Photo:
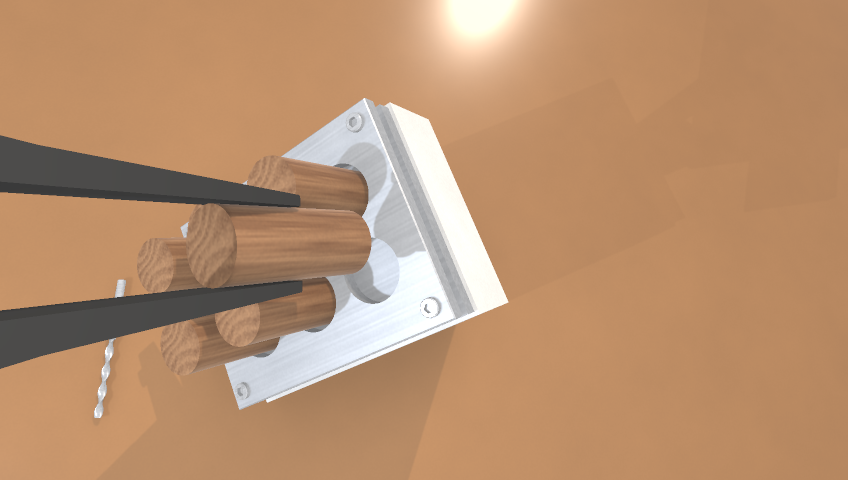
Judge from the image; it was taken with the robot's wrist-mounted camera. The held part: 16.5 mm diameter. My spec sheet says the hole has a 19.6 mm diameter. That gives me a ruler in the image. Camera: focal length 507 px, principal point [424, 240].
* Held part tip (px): [346, 242]
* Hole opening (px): [370, 270]
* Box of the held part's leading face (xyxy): [323, 210, 371, 274]
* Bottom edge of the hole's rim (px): [373, 303]
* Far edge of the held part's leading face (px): [323, 244]
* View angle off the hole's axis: 33 degrees
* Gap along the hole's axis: 19 mm
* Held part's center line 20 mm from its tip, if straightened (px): [293, 244]
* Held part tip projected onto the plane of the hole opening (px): [384, 241]
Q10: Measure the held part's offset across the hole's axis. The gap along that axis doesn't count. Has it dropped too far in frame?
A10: No
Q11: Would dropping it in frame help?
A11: Yes
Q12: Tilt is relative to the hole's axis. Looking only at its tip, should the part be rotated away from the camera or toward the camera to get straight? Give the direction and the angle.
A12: Away from the camera, 7°
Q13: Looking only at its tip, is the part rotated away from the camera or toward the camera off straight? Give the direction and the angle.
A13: Toward the camera, 7°
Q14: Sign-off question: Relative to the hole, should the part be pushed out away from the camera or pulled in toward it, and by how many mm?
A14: Out away from the camera, 5 mm
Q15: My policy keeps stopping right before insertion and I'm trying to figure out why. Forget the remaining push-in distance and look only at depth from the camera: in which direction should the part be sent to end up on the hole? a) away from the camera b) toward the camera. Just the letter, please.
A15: a
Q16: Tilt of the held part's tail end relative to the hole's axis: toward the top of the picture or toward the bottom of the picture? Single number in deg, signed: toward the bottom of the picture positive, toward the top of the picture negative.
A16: -1
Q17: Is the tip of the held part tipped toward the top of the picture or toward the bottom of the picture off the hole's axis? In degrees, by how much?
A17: 1 degree down
